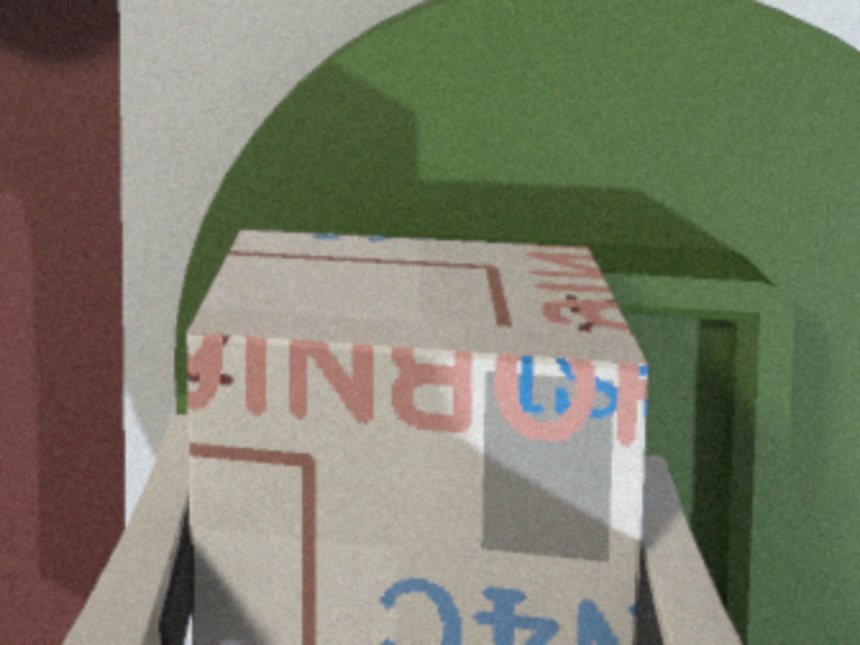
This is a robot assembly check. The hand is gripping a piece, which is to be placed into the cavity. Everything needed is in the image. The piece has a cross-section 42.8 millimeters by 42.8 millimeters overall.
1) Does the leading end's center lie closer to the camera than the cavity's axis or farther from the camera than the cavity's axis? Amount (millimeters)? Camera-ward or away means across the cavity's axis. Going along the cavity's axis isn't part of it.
closer, 15.4 mm
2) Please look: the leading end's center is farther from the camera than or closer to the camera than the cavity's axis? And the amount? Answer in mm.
closer, 15.4 mm
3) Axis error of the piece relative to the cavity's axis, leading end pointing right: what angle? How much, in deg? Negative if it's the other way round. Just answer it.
0
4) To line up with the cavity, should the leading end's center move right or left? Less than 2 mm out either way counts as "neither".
right
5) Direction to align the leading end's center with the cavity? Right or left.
right
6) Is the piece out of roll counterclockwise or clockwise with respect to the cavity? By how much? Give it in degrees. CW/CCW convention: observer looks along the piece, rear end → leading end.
0 degrees
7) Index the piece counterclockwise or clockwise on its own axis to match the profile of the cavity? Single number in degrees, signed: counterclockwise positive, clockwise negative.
0
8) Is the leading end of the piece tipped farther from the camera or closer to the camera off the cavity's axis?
closer
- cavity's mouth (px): [545, 486]
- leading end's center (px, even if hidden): [407, 398]
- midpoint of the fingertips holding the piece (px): [406, 459]
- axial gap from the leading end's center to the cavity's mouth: 5.8 mm
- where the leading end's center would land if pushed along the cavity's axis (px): [407, 379]
